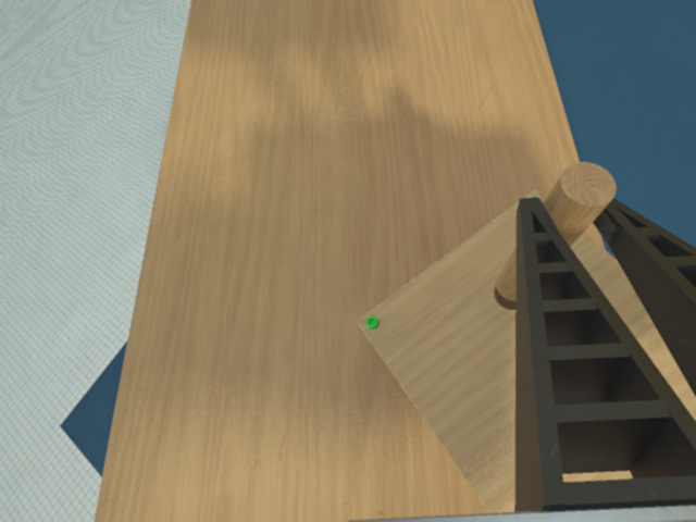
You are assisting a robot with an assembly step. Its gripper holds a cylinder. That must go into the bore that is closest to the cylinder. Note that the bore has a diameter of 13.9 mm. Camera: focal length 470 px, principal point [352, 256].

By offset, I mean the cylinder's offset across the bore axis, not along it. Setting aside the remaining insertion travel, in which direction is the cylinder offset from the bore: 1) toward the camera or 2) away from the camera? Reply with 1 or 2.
1
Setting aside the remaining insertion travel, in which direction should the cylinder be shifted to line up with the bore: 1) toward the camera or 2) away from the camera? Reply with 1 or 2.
2
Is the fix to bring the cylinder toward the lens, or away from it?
Away from the lens, 0.8 mm.
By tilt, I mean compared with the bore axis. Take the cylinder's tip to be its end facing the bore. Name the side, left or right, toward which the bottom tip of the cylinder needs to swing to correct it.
right
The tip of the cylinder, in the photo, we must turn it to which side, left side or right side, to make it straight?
right
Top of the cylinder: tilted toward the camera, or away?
Away
